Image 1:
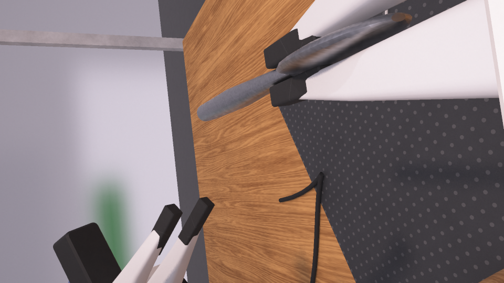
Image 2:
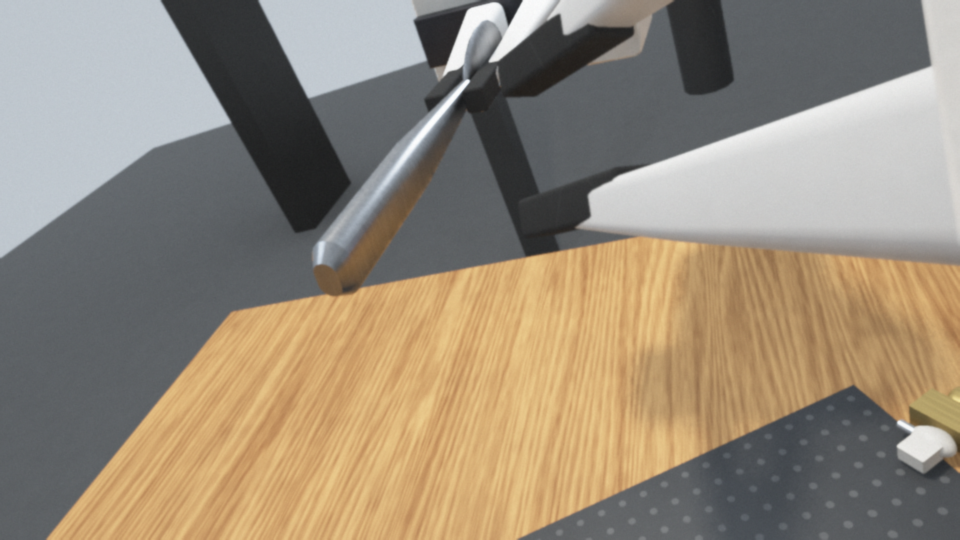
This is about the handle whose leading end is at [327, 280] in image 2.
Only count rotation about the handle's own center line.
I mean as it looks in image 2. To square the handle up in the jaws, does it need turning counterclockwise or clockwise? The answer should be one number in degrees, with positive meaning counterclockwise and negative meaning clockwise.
+8
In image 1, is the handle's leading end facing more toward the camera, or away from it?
Away
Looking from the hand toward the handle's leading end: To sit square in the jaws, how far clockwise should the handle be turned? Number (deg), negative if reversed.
+8
